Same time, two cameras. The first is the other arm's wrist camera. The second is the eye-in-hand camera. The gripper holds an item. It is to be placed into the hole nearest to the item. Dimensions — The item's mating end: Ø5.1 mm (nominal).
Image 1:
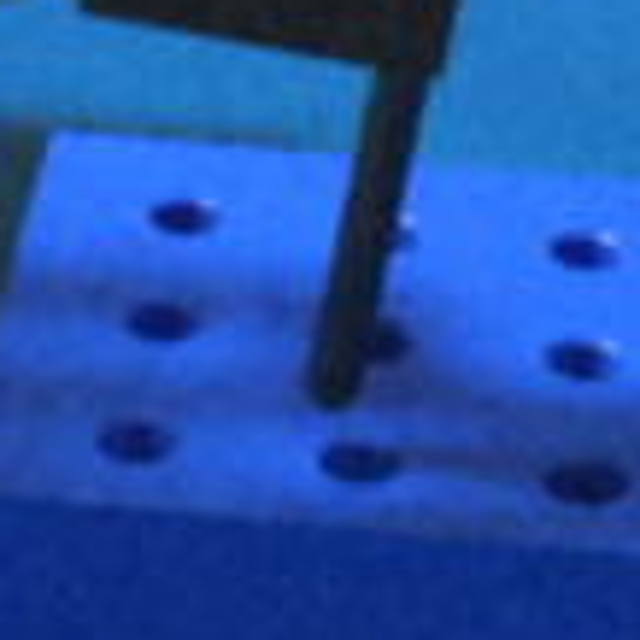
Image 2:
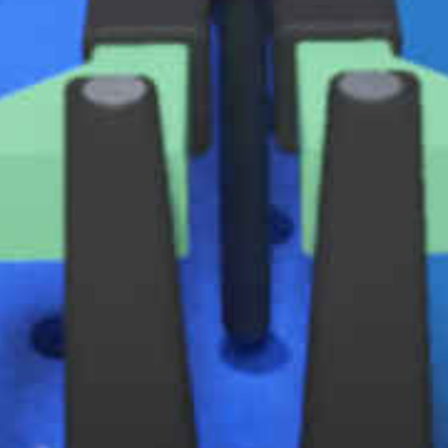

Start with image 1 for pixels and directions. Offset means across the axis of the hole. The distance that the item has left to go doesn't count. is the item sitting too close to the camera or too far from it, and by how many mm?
too far from the camera, 1.0 mm
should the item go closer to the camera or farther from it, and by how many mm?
closer to the camera, 1.0 mm
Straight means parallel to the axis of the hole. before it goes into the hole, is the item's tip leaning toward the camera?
yes
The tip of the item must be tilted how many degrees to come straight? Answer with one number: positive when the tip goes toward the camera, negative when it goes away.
-4.1°
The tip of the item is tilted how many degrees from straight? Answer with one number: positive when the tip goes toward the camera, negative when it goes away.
+4.1°
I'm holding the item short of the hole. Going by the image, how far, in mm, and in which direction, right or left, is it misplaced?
3.1 mm, left
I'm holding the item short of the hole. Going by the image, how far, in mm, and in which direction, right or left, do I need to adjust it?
3.1 mm, right
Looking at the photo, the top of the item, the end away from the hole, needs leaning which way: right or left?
left
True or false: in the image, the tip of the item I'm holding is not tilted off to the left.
False
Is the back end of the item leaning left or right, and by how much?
Right, 8.2°
